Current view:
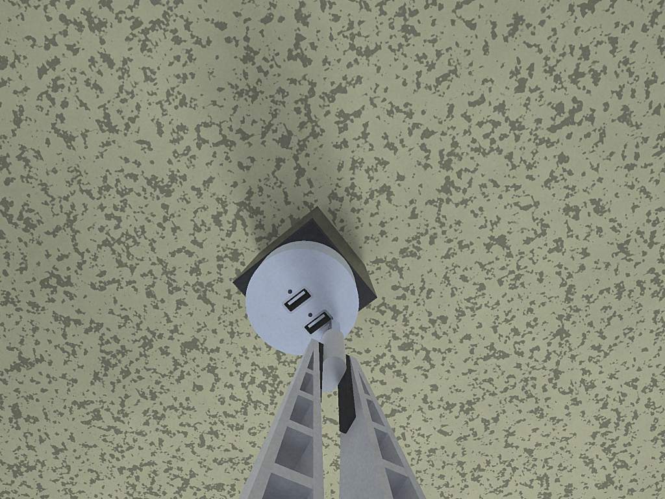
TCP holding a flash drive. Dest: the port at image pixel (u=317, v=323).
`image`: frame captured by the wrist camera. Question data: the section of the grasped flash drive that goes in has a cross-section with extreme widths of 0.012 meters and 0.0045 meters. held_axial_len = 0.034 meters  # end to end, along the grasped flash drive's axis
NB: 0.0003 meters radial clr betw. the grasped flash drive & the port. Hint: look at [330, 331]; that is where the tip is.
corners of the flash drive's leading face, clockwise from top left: [331, 318], [340, 322], [328, 344], [320, 340]
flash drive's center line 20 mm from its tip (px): [330, 353]
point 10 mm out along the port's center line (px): [316, 332]
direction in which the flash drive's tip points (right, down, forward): [0.00, -0.22, 0.98]
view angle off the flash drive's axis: 26 degrees
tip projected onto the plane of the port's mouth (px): [330, 329]

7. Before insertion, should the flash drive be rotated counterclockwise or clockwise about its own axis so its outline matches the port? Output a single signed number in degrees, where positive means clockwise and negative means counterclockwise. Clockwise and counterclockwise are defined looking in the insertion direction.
25

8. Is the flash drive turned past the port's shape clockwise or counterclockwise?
counterclockwise

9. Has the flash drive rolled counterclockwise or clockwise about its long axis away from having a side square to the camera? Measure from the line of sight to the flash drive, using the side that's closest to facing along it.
clockwise

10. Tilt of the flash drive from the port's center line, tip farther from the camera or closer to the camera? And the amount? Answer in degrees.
0 degrees

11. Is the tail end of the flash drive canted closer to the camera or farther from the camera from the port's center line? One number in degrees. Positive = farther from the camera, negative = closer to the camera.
0

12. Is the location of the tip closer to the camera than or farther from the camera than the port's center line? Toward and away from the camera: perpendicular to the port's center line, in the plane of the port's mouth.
farther

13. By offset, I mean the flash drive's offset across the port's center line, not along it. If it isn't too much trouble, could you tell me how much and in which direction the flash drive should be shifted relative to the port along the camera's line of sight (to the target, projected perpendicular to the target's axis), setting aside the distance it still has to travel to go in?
3 mm toward the camera

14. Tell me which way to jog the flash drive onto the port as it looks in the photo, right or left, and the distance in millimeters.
Left, 6 millimeters

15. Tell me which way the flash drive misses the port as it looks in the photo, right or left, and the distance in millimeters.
Right, 6 millimeters
